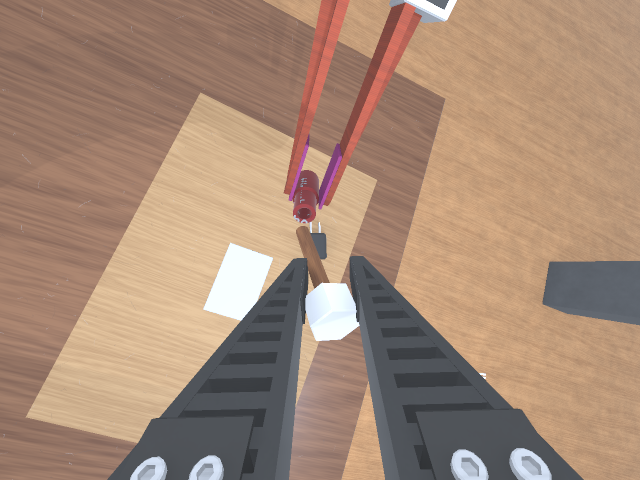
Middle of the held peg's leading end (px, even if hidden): [301, 230]
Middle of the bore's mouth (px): [304, 214]
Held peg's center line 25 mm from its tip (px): [315, 267]
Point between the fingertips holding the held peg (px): [328, 267]
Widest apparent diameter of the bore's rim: 14 px
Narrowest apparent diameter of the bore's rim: 11 px
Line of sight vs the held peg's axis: 38°
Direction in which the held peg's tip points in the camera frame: [-0.27, -0.59, 0.76]
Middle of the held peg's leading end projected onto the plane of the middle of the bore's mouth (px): [303, 212]
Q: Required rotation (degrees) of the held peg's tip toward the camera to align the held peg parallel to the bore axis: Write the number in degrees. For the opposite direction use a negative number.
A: 3
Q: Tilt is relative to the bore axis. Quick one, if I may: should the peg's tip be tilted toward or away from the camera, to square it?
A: Toward
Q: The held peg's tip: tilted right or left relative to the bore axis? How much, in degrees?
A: Left, 15°
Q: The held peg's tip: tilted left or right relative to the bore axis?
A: Left
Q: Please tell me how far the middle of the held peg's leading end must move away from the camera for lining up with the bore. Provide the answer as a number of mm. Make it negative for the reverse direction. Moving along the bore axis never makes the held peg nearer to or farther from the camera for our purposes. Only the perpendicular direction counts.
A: 1
